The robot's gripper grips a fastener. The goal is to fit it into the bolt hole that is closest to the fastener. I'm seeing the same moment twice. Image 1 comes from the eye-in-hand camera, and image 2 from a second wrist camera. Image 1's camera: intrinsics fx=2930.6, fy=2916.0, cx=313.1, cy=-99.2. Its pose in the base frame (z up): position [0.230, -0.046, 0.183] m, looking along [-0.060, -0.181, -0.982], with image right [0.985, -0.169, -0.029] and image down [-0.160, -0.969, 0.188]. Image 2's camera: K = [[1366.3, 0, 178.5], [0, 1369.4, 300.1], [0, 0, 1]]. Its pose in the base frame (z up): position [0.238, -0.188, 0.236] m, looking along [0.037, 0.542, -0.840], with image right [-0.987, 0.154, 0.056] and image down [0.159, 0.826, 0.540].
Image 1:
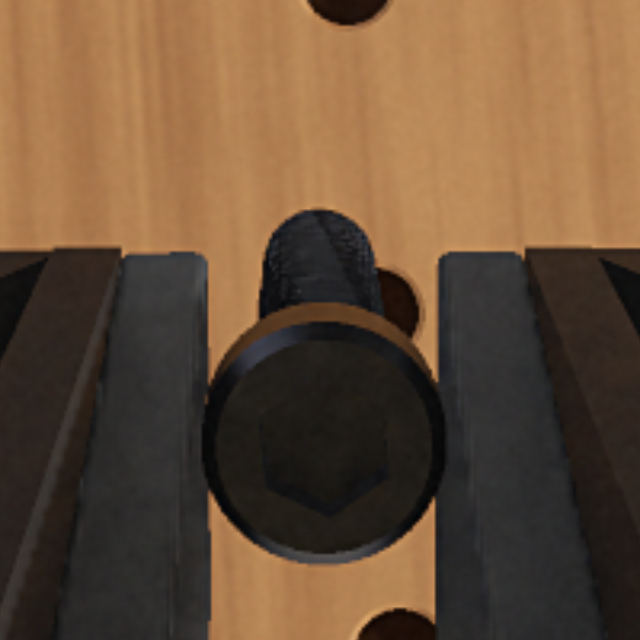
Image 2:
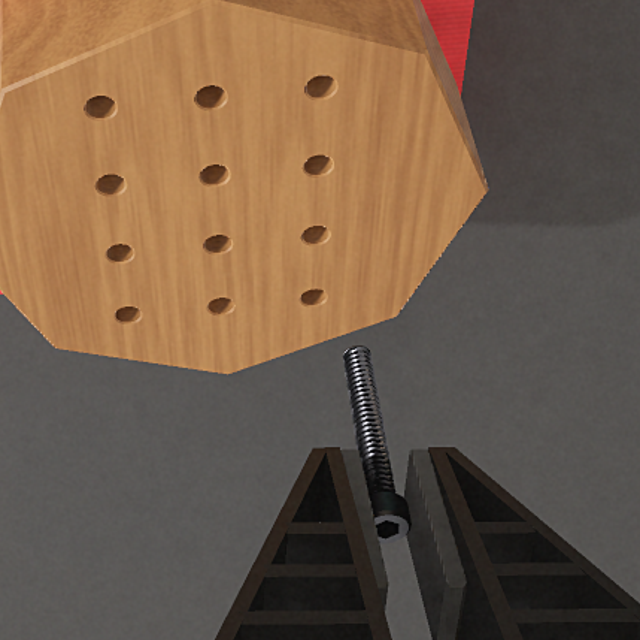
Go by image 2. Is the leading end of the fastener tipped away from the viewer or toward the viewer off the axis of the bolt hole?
away

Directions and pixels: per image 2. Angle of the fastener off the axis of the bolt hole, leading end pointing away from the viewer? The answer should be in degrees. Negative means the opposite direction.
9

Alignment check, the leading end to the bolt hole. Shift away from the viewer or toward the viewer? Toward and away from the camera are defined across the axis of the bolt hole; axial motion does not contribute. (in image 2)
toward

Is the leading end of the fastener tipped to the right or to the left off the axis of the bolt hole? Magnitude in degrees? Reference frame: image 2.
1° right

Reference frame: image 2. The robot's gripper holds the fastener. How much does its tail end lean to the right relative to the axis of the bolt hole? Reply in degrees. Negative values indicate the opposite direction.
-1

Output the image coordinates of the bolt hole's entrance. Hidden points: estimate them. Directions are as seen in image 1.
[373, 313]

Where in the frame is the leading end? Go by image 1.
[318, 262]

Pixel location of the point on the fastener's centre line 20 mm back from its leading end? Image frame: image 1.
[321, 370]

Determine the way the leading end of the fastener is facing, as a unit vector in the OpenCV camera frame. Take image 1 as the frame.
[0.00, -0.03, 1.00]

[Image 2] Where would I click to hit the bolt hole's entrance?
[318, 166]

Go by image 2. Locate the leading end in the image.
[356, 354]

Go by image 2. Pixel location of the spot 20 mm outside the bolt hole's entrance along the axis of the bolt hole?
[338, 266]

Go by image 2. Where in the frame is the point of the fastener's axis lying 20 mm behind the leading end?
[375, 465]

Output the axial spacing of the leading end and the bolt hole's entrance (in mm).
34

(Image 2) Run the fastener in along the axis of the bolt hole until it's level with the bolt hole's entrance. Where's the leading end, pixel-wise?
[321, 177]

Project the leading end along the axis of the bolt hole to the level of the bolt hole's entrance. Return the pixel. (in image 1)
[357, 261]
